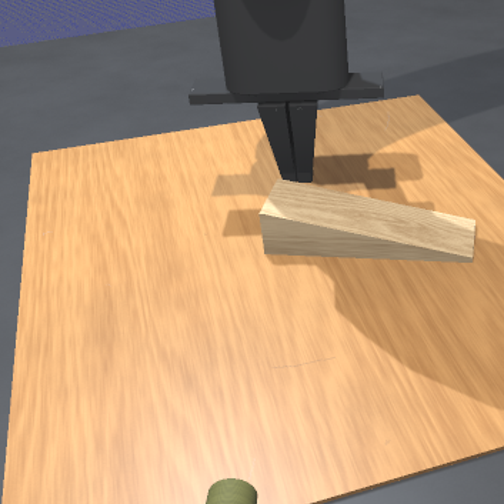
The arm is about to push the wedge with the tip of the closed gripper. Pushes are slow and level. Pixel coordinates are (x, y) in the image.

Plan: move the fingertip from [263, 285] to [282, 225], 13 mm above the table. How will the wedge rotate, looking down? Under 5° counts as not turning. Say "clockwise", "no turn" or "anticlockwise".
clockwise

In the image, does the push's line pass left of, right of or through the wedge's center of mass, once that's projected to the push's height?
Left of it

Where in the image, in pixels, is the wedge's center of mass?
[345, 224]

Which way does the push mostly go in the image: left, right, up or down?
up
